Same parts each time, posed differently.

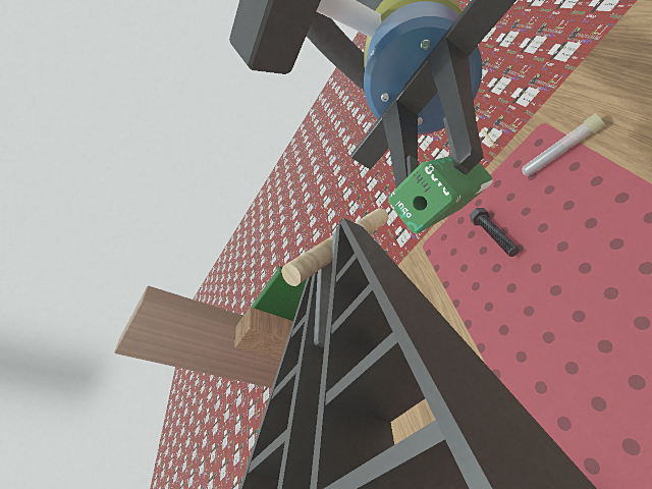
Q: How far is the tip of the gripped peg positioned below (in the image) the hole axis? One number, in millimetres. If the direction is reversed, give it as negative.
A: -1.0
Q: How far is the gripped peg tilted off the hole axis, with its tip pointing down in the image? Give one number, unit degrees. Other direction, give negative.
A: -6
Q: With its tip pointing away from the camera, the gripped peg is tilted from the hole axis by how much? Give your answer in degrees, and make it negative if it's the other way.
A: 3
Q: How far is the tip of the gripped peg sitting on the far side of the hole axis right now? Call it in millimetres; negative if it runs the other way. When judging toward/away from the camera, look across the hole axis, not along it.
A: 0.4
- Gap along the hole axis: 23.9 mm

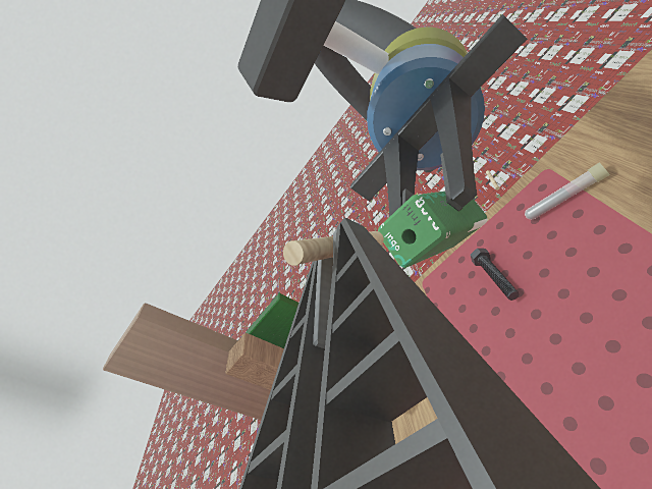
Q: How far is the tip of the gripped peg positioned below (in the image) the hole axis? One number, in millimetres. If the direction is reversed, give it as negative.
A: -2.1
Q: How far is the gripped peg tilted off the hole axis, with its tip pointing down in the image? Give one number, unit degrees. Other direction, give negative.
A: 2
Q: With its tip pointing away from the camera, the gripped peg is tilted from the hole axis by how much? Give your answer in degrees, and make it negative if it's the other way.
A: 11
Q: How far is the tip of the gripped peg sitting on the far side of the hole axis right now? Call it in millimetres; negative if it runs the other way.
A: 1.3
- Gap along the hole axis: 16.5 mm
